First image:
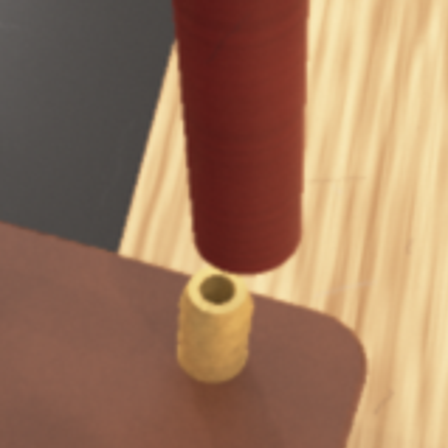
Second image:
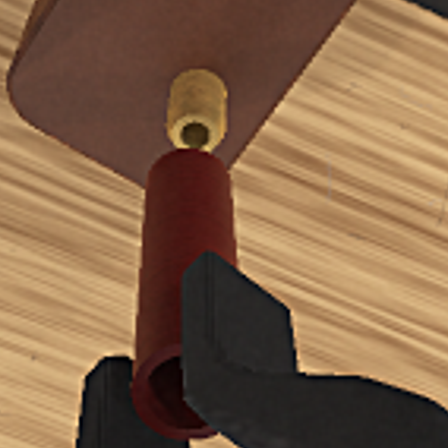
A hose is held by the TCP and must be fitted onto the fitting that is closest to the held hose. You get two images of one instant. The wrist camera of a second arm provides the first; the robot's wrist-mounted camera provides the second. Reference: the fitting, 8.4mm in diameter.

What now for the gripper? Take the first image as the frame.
Swing the hose's tail end 5° to the right, pivoting on its leading end. Move the hose 2.6 mm to the left. Then slide it straight on.
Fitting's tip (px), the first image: [217, 289]
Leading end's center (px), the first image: [247, 234]
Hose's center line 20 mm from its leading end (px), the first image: [243, 92]
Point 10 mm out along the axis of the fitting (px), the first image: [222, 232]
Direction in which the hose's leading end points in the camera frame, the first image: [0.09, 0.46, 0.88]
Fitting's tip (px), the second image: [195, 135]
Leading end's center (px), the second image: [188, 186]
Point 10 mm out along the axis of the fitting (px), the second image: [192, 170]
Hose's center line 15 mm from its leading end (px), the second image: [188, 237]
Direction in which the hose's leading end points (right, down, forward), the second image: [0.00, -0.39, 0.92]
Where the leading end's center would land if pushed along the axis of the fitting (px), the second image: [191, 151]
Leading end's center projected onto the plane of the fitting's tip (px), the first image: [240, 289]
